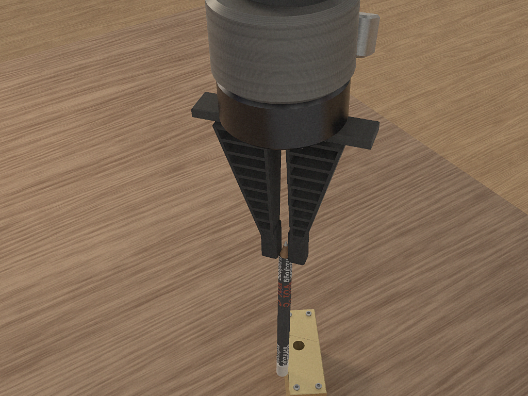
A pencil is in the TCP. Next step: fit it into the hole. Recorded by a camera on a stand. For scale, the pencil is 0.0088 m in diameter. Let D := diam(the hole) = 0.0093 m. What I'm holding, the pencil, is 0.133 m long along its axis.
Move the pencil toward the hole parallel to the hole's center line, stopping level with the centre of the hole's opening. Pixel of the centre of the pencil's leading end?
(282, 372)

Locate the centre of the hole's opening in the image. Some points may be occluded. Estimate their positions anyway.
(298, 345)

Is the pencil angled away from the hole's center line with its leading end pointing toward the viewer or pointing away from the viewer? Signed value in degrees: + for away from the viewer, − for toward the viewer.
-1

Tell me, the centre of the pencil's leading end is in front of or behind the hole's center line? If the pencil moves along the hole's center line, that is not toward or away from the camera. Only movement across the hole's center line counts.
in front

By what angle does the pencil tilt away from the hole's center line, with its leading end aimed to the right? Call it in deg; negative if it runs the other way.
-1

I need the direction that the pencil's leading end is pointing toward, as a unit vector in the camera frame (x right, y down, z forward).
[0.00, 0.78, 0.62]

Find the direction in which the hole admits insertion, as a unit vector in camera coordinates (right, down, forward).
[0.02, 0.77, 0.64]

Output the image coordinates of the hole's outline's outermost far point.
(298, 340)

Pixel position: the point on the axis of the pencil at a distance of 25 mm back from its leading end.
(282, 351)

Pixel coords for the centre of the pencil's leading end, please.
(282, 372)

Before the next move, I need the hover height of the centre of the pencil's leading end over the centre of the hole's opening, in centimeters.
0.0 cm
